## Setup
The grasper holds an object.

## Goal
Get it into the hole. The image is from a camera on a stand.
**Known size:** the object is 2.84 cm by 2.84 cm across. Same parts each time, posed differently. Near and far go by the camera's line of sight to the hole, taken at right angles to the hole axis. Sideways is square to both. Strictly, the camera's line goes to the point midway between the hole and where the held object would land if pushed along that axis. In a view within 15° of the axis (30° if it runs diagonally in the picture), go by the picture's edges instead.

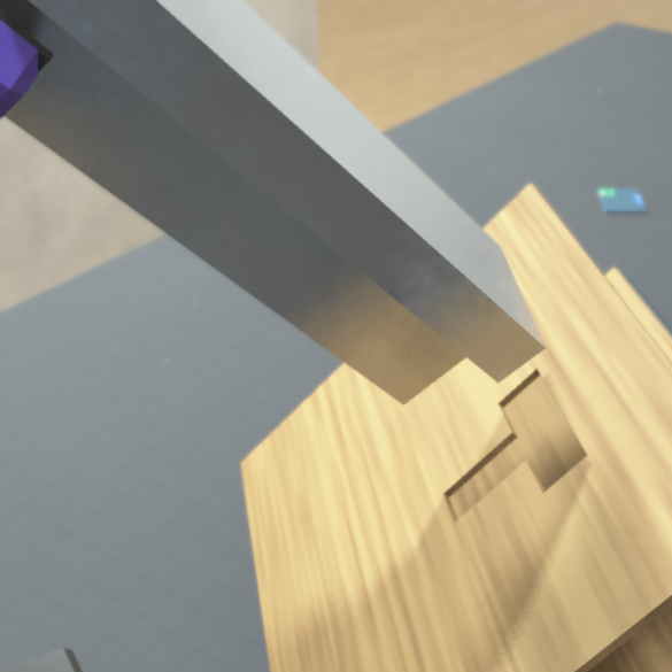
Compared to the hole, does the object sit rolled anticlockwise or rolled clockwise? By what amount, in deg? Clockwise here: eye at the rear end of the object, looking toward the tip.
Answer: 7 degrees clockwise
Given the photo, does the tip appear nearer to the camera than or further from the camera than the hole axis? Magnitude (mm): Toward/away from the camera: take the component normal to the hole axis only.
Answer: 0 mm
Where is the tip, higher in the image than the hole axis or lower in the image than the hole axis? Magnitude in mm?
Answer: 11 mm higher
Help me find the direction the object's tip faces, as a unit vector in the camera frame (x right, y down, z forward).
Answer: [0.63, 0.45, 0.63]
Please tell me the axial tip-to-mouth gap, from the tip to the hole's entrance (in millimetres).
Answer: 23

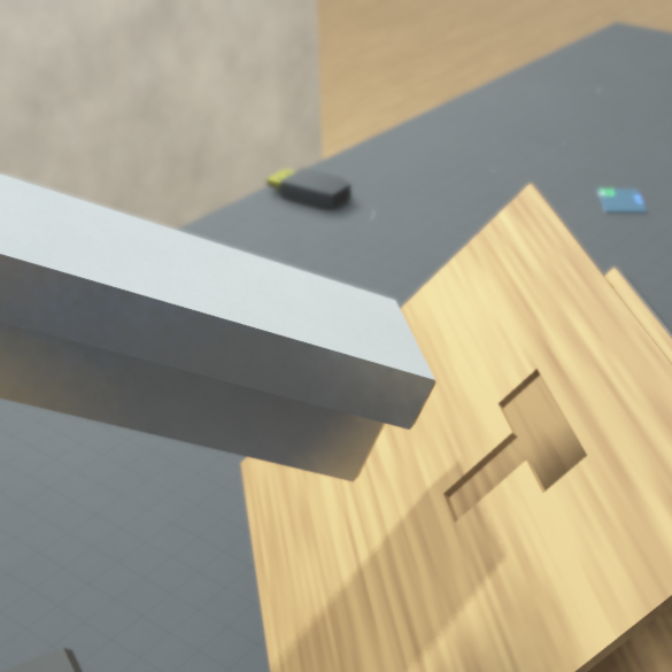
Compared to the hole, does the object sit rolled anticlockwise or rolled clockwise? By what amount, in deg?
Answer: 2 degrees anticlockwise
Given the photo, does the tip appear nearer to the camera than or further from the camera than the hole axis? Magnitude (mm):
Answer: 2 mm further
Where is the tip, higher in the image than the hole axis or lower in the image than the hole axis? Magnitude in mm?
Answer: 5 mm lower
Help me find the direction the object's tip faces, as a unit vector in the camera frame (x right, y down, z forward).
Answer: [0.88, 0.24, 0.42]
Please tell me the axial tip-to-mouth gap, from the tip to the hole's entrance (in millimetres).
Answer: 27

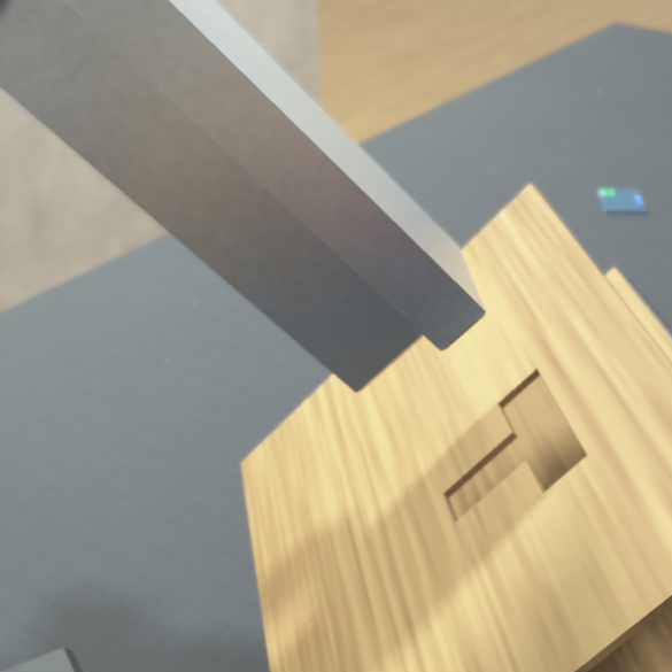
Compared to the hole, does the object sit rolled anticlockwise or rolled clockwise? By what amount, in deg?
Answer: 1 degree clockwise
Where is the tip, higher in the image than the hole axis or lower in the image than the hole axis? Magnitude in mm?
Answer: 8 mm higher
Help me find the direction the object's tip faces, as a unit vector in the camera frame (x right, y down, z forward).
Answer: [0.68, 0.59, 0.44]
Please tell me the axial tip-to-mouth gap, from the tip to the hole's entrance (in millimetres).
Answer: 30

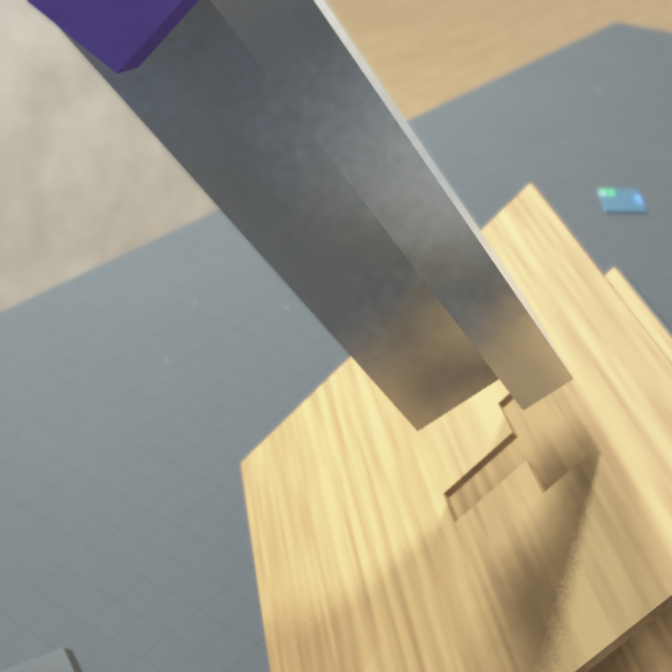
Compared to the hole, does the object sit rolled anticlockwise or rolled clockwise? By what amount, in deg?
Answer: 1 degree clockwise
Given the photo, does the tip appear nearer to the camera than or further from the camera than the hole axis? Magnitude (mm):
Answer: 2 mm nearer
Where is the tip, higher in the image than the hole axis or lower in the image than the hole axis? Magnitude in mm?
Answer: 9 mm higher
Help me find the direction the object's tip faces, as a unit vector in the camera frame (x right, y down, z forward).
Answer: [0.50, 0.58, 0.64]
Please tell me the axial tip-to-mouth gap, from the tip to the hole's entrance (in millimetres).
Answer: 17

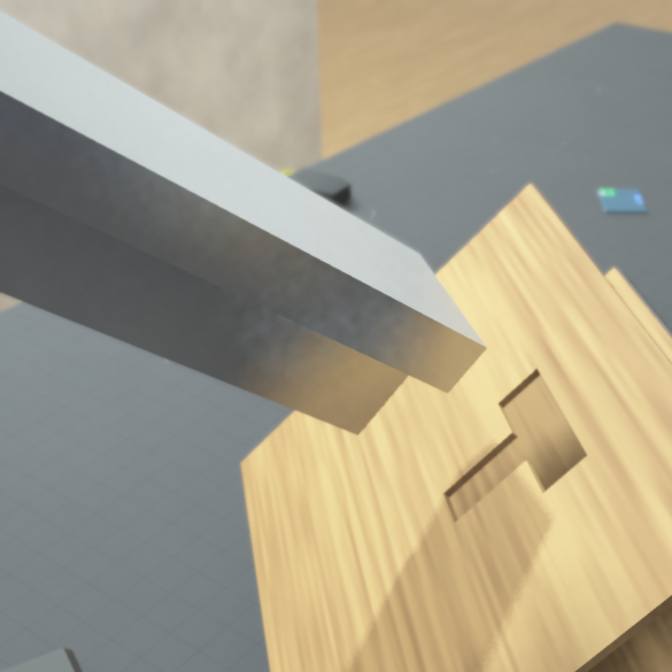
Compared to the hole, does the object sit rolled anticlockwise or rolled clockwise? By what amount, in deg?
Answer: 1 degree anticlockwise
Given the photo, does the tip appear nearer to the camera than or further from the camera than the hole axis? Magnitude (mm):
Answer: 2 mm nearer
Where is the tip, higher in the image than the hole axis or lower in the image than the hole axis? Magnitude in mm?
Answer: 3 mm higher
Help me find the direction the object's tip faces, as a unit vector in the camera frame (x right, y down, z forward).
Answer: [0.69, 0.30, 0.65]
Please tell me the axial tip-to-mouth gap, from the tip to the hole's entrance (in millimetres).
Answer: 32

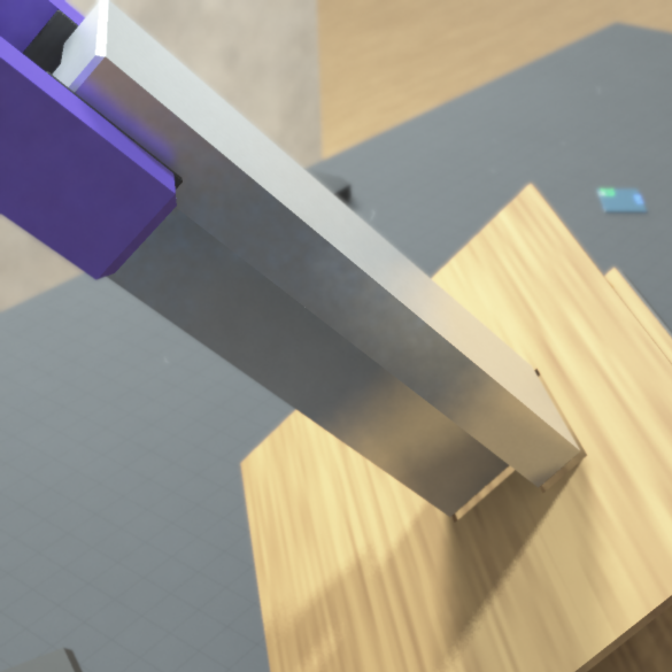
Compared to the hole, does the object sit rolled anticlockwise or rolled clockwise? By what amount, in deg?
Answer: 0 degrees
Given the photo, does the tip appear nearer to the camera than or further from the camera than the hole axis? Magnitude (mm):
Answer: 0 mm
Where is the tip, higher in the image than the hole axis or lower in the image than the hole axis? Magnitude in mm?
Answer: 0 mm
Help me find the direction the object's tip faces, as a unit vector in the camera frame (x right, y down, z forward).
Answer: [0.67, 0.51, 0.53]
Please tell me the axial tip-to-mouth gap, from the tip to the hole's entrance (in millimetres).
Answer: 1

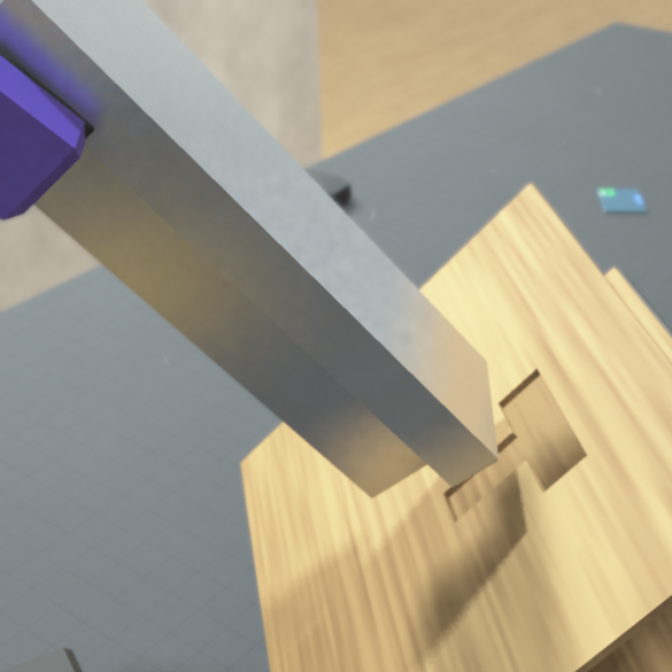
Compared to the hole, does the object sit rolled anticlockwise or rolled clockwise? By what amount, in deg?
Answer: 11 degrees clockwise
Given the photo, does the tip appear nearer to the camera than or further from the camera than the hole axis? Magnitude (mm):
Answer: 2 mm further
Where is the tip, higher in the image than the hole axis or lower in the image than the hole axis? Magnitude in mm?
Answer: 6 mm lower
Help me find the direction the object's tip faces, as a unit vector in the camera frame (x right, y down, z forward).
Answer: [0.63, 0.60, 0.49]
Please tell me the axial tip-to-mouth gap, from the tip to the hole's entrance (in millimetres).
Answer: 13

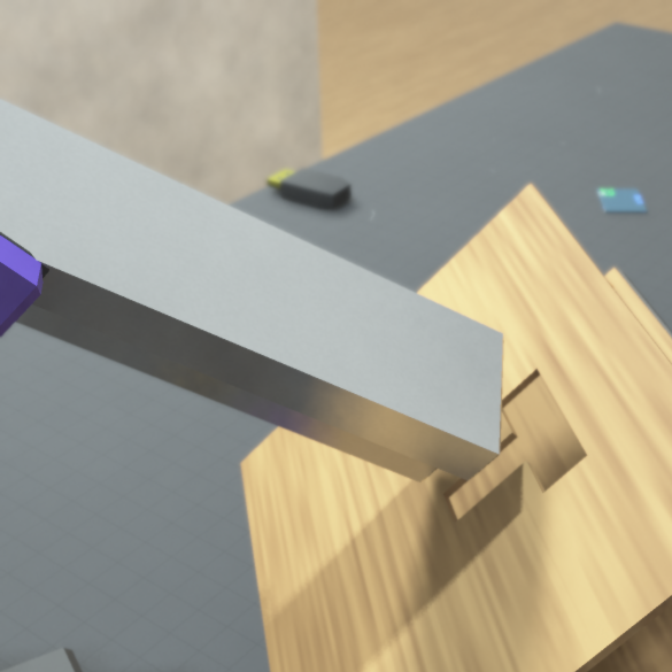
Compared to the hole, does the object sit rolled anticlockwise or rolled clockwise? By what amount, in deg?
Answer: 24 degrees clockwise
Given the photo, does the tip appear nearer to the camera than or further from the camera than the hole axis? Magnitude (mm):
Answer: 7 mm further
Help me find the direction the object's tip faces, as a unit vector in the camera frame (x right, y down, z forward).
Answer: [0.86, 0.36, 0.35]
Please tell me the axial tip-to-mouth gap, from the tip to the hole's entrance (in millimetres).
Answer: 7
